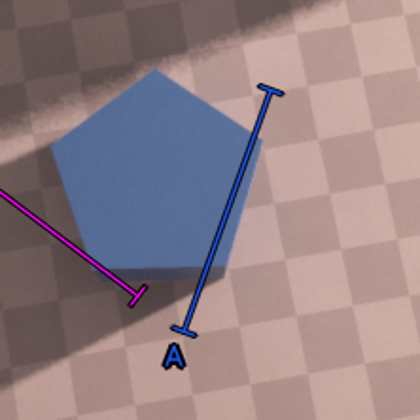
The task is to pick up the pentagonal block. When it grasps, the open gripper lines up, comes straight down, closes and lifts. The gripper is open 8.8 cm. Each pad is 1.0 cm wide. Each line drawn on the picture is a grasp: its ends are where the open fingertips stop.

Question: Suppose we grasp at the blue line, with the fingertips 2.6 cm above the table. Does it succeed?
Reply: Yes
